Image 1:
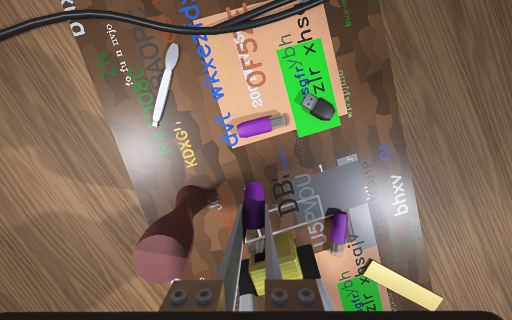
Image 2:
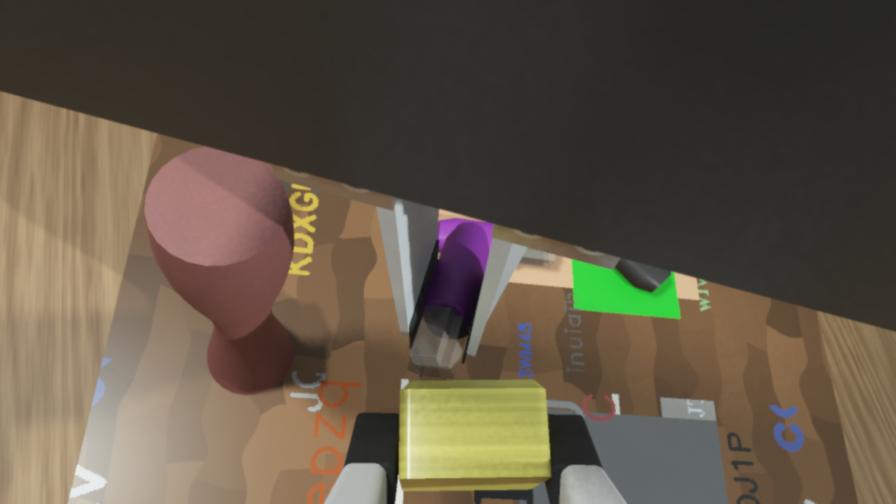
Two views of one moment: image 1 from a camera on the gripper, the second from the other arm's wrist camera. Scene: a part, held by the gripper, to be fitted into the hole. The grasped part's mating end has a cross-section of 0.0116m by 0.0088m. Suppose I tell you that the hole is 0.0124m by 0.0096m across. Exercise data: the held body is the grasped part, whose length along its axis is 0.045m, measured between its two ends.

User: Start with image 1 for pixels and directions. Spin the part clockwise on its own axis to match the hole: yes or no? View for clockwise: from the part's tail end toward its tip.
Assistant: no
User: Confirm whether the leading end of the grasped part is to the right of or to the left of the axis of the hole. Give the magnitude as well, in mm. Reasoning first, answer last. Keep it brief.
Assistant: Tip at (255, 251), hole at (259, 255)
Gap along the axis ≈ 4.0 mm
Pushed straight in, it lands at (257, 256)
Its miss has a component of 2.8 px left
Scale that way ≈ 1.53 px/mm
Offset = 2.8 / 1.53 = 1.8 mm
=> 1.8 mm left
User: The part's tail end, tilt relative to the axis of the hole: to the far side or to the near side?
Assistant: far side
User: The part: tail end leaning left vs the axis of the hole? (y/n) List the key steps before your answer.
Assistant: Tip at (255, 251)
30 mm back along its center line: (254, 205)
If it were straight, that would be at (240, 211)
The difference has a component of 15.8 px right
At about 1.54 px/mm, that's 15.8 / 1.54 = 10.3 mm
Its tail end leans asin(10.3 / 30) = 20° that way, so its tip points left
=> no
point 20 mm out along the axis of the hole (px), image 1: (250, 229)
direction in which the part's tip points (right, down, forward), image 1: [0.02, 0.99, -0.12]
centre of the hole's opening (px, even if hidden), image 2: (437, 388)
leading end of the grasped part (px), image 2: (429, 371)
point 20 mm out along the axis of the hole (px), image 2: (436, 305)
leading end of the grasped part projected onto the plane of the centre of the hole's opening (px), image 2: (429, 388)
